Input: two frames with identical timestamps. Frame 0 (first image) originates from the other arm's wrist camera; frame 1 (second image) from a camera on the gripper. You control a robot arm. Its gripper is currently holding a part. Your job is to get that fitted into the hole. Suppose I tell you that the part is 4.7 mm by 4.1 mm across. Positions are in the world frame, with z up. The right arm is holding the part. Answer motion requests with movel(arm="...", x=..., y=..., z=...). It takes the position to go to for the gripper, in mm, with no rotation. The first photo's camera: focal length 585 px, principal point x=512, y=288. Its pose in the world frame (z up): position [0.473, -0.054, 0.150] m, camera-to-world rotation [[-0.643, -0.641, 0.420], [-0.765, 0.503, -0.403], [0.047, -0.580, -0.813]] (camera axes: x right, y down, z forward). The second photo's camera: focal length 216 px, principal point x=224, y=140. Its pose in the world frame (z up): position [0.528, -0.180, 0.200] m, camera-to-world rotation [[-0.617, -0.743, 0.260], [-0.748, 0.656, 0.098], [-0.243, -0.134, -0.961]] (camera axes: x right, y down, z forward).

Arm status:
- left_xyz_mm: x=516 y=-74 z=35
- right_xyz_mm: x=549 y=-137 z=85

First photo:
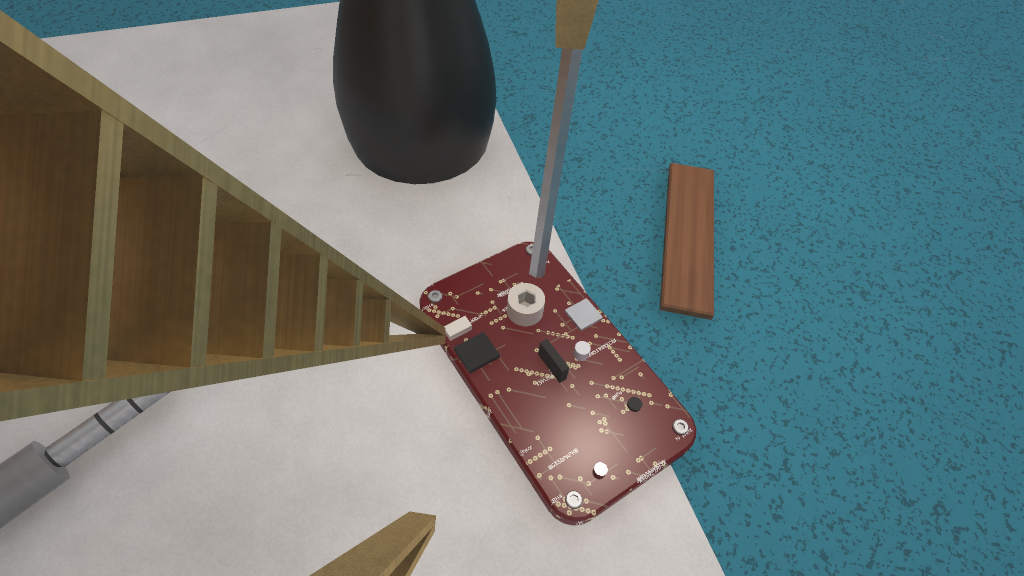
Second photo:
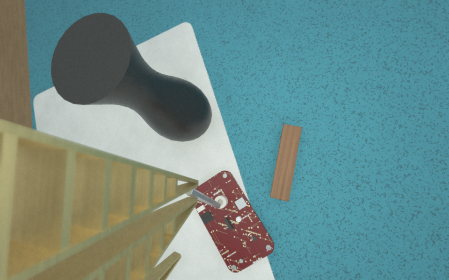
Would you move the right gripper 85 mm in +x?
movel(arm="right", x=634, y=-137, z=85)
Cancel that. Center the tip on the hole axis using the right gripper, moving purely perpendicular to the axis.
movel(arm="right", x=551, y=-136, z=85)
